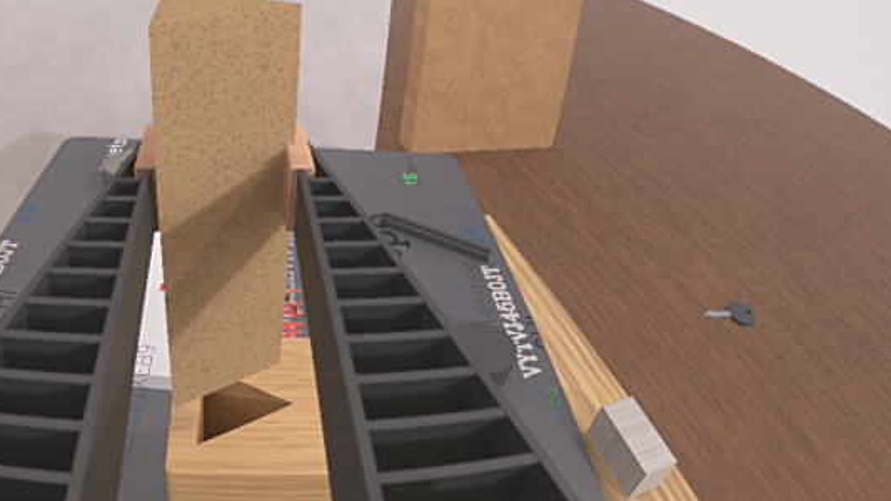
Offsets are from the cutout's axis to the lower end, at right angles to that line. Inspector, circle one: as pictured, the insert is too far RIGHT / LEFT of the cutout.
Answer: Left
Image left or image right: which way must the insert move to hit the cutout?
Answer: Image right
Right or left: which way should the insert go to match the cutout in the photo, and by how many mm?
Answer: Right, 7.1 mm
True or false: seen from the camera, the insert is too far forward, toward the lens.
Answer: True
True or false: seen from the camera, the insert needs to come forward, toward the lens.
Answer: False
